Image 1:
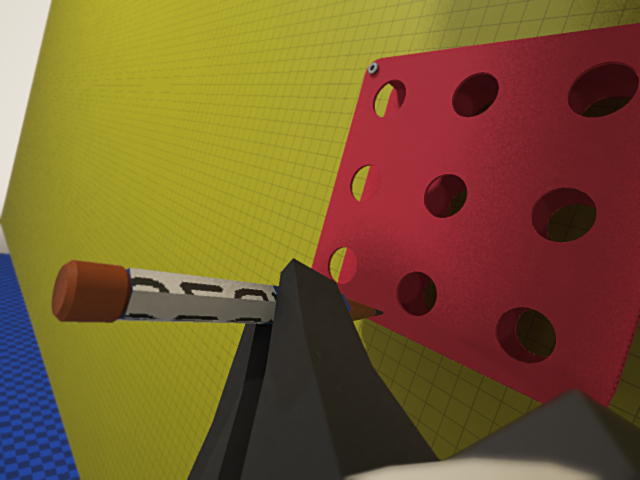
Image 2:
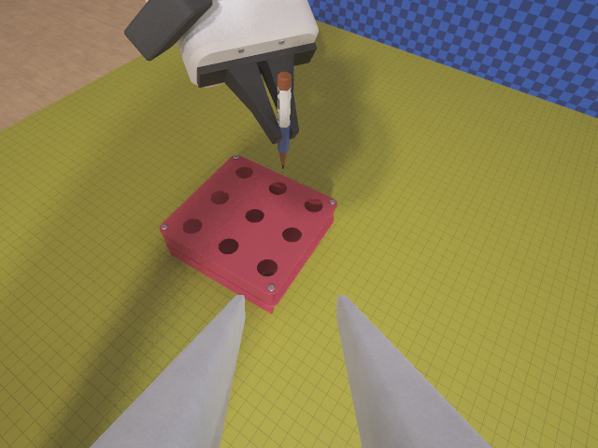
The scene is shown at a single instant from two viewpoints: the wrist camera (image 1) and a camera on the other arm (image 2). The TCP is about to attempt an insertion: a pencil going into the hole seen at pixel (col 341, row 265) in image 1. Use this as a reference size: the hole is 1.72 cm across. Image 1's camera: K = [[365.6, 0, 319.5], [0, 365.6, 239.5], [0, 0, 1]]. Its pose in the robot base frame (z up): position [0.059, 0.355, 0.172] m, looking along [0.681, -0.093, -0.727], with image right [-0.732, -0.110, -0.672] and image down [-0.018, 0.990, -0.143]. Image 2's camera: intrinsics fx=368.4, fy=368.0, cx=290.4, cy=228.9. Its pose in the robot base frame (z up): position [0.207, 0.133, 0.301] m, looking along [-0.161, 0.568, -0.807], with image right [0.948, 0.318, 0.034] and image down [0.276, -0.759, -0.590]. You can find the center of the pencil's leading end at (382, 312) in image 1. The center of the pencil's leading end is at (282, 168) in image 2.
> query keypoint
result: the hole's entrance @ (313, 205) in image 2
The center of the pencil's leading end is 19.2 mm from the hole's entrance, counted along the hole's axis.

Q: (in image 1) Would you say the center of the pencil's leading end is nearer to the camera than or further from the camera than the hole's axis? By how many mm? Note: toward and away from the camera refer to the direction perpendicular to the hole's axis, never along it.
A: Nearer, 35.4 mm
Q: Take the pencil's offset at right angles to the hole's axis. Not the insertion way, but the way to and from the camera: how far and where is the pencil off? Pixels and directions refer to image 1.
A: 35.4 mm too close to the camera
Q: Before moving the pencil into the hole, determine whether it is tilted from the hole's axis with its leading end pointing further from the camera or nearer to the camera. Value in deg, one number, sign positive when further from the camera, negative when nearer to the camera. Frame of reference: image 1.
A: -0.4
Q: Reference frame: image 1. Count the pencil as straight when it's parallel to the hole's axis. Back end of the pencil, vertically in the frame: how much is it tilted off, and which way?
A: 2.3°, up
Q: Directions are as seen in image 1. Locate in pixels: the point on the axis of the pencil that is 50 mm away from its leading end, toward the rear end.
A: (272, 305)
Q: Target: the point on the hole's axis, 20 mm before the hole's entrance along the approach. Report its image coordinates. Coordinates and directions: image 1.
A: (311, 261)
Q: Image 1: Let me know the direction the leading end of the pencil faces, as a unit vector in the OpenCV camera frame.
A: [0.67, 0.18, 0.72]
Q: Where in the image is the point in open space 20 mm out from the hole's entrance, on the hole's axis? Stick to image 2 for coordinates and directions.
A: (315, 190)
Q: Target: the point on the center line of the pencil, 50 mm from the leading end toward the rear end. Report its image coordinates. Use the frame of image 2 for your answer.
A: (283, 125)
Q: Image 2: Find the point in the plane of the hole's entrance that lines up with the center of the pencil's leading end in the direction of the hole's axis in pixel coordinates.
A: (282, 183)
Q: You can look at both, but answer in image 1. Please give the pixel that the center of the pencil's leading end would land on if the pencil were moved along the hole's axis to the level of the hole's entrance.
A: (409, 312)
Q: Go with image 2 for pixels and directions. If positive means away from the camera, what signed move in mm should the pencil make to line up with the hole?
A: -24.7 mm
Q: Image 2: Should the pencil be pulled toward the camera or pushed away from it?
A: pulled
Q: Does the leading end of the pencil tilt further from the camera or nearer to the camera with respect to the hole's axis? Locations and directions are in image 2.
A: Further
